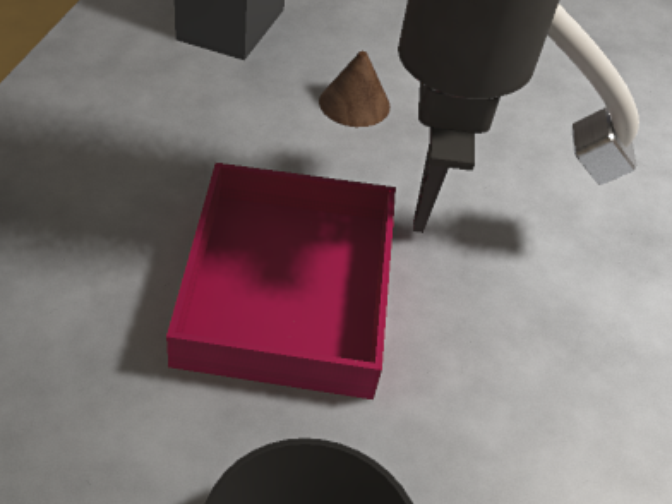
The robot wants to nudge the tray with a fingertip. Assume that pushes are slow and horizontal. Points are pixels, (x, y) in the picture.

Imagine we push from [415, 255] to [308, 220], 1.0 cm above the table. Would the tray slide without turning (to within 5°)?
No

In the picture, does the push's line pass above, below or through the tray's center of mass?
Above it

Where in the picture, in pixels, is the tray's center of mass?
[287, 278]

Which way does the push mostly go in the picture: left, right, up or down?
left
